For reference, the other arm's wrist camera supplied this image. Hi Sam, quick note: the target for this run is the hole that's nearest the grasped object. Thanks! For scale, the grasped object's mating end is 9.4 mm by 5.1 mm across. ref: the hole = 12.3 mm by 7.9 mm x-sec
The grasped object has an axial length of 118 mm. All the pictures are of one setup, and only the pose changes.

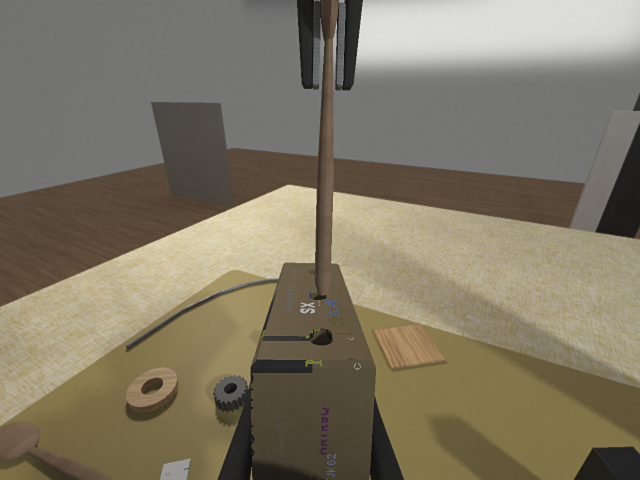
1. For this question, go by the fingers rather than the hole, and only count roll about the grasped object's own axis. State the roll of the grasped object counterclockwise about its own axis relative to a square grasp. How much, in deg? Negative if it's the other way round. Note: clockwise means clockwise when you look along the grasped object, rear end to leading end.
0
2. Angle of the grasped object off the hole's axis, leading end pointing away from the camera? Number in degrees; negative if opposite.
0

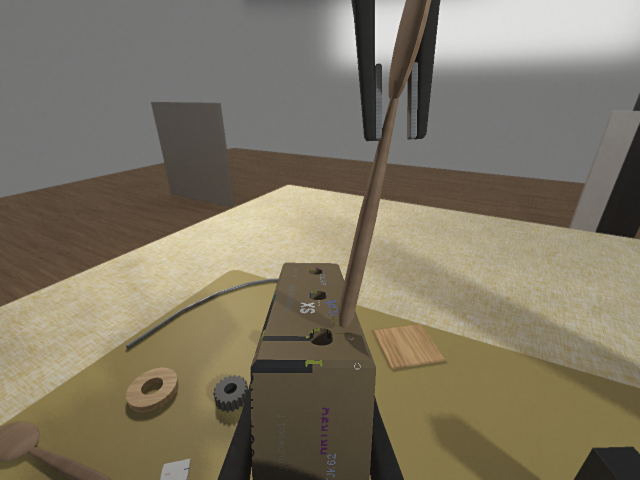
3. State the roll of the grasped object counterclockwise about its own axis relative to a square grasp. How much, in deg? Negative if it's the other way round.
3
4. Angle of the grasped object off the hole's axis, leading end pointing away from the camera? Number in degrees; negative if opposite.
-2

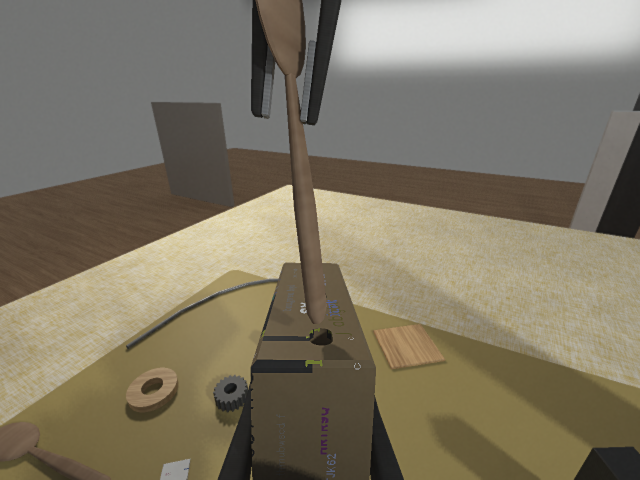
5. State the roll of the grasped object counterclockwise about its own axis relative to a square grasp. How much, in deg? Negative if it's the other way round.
-25
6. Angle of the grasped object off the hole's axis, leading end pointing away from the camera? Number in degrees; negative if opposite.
0

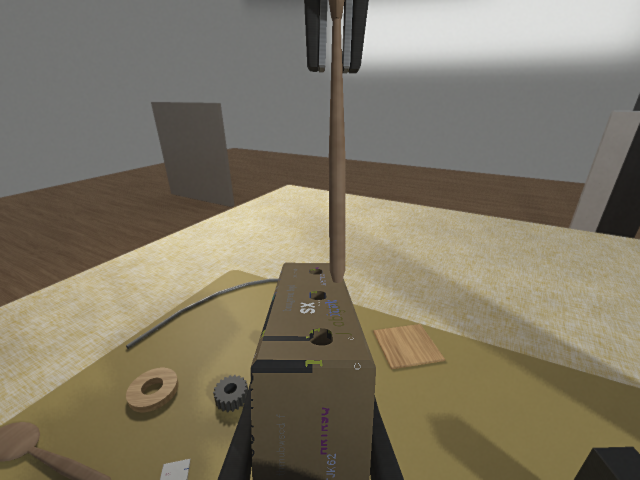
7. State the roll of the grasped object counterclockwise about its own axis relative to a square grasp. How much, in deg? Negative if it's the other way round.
-5
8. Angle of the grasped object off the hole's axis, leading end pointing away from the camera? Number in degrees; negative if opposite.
2

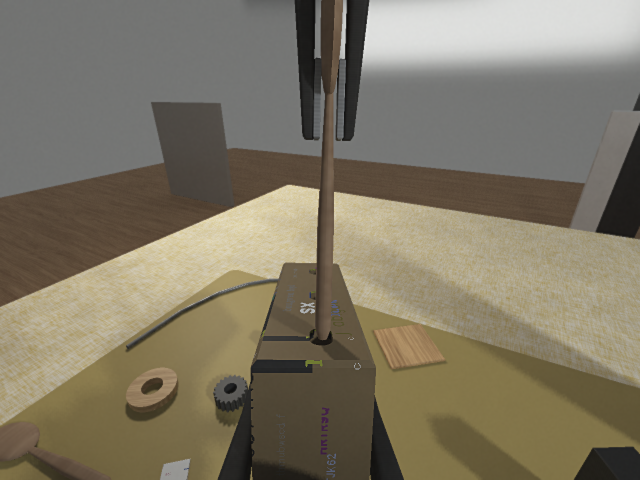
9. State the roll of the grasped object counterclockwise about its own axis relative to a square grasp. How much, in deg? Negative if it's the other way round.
0
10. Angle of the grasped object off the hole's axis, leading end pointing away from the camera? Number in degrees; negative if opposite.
0

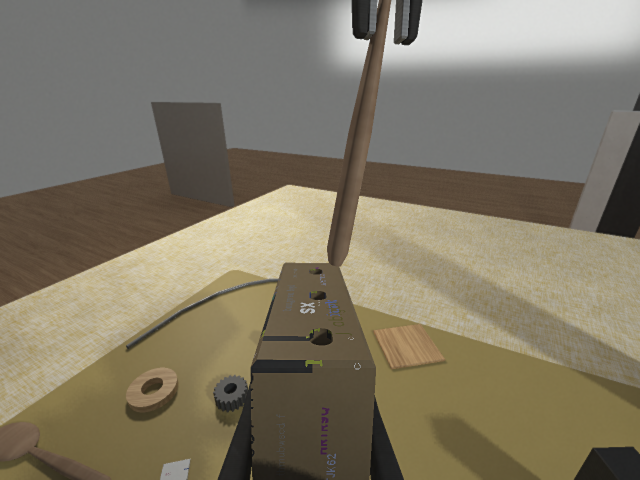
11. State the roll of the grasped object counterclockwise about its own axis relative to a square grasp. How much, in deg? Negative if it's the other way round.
0
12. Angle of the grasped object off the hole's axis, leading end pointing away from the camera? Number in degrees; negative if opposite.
-3

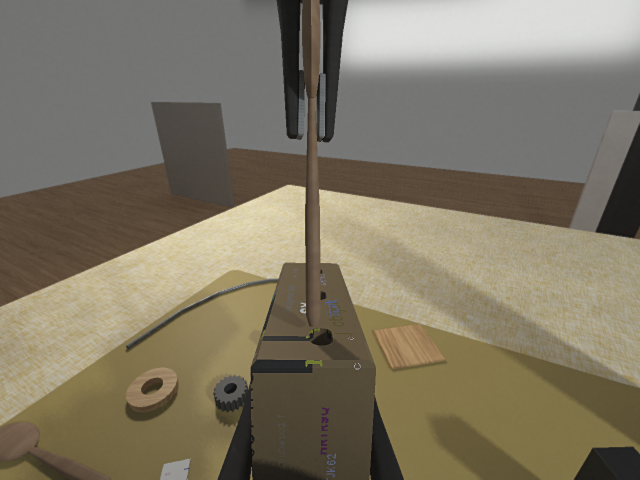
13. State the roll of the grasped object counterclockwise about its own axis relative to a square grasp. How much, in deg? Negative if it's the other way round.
-11
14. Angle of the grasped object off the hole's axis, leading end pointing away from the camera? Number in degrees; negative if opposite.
-5

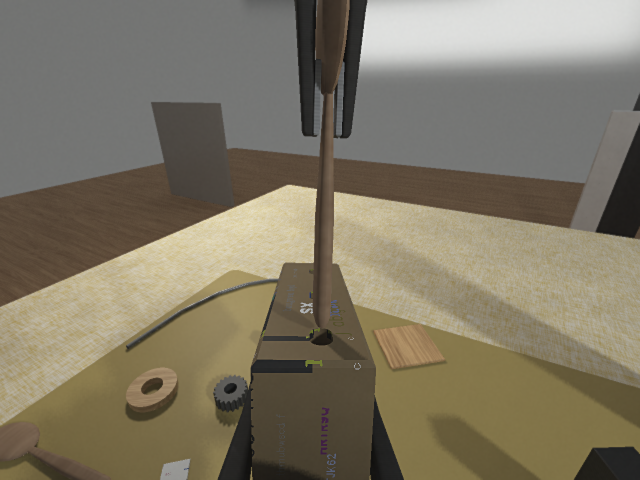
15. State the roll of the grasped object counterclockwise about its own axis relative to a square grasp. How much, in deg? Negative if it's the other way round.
7
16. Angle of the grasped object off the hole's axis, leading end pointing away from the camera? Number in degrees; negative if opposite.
0
